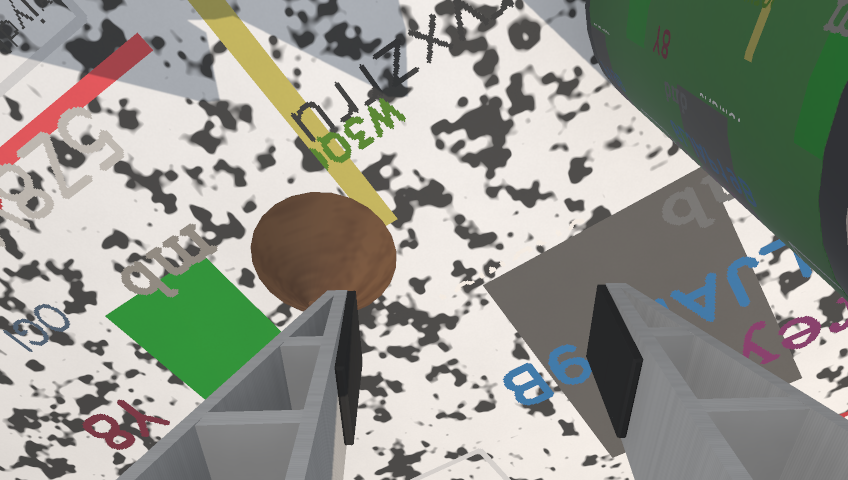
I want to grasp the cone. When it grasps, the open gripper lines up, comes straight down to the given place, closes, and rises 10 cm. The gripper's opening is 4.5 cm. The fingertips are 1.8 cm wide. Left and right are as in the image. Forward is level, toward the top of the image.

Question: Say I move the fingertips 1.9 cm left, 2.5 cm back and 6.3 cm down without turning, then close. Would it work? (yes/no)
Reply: no

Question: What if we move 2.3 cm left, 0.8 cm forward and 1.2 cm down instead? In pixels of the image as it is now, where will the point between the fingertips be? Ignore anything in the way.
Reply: (361, 259)

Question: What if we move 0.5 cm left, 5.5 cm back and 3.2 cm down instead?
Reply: (440, 406)
